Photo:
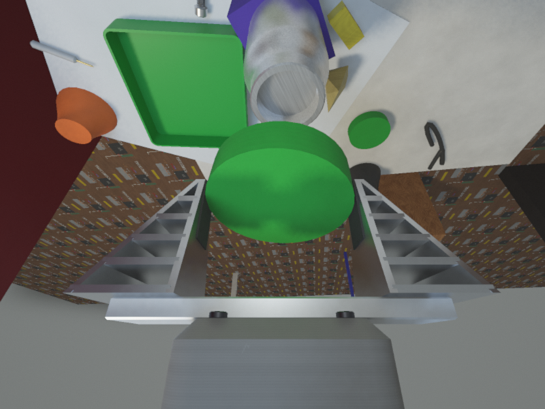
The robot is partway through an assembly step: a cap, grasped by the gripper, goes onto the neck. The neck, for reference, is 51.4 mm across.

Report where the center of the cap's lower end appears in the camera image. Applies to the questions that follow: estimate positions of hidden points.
(280, 179)

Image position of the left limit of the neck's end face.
(251, 103)

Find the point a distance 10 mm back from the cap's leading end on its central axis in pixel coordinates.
(279, 196)

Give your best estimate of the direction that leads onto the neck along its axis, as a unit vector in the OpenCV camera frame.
[0.00, -0.81, 0.59]

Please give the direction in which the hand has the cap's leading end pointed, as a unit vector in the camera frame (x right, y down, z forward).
[0.06, -0.77, 0.63]

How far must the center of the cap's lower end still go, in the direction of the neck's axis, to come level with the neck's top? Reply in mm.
83.8 mm

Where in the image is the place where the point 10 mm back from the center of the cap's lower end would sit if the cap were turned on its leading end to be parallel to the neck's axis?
(280, 197)

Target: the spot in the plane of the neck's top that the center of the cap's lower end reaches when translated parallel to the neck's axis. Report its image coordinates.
(278, 77)

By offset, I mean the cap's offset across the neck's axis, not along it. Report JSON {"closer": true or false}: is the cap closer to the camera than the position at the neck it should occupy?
{"closer": true}

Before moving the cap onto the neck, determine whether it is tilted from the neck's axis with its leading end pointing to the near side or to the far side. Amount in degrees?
4° to the far side

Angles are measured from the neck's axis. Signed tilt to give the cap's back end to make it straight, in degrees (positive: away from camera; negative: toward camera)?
+4°

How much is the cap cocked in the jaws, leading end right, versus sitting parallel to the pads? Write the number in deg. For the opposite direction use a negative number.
3

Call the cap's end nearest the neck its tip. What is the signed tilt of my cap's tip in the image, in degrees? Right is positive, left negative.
3°
